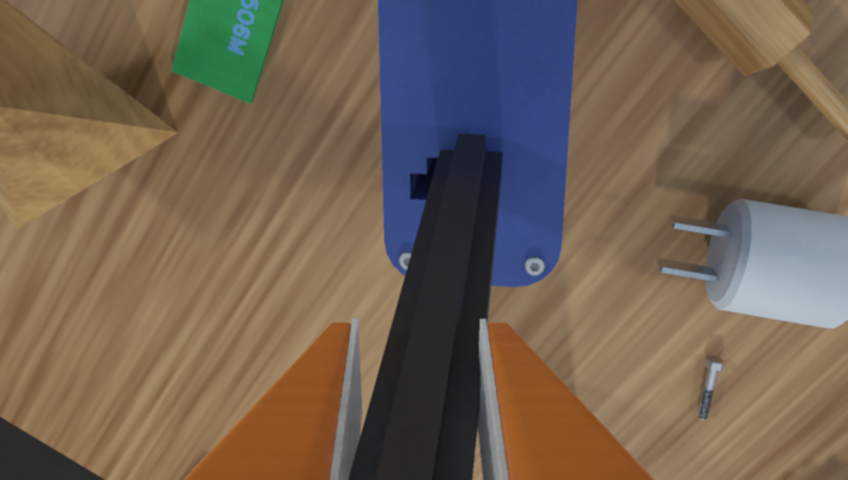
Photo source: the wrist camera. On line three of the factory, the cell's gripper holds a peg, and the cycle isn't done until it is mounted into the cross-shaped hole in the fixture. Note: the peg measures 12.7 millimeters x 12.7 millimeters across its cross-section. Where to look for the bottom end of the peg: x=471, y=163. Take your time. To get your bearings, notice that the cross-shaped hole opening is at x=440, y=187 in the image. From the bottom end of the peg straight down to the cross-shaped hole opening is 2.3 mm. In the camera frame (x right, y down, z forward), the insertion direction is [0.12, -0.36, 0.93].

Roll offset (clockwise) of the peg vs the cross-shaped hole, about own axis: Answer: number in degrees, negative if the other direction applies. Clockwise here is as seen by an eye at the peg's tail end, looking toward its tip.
1
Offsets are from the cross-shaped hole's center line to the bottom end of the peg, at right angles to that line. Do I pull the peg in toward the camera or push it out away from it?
Push it out away from the camera, 8 mm.
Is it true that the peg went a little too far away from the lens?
No
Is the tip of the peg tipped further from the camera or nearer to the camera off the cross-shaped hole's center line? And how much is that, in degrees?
9° nearer
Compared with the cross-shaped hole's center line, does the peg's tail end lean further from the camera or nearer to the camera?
Further
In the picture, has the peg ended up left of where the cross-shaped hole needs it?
No
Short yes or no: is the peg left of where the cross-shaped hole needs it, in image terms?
No
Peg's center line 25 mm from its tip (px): x=460, y=221
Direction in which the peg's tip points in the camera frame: [0.13, -0.50, 0.86]
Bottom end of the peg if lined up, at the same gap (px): x=439, y=190
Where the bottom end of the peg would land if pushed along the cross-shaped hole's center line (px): x=471, y=160
